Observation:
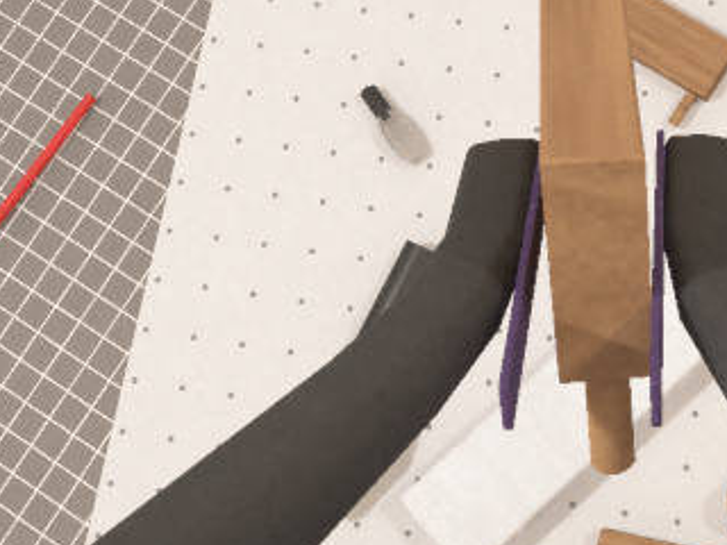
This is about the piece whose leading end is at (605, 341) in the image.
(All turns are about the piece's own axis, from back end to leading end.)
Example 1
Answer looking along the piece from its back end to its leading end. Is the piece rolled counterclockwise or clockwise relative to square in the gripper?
counterclockwise

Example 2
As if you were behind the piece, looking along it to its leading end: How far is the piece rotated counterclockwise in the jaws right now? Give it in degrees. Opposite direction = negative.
5

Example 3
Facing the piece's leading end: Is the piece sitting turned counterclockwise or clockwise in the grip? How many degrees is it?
clockwise, 5°
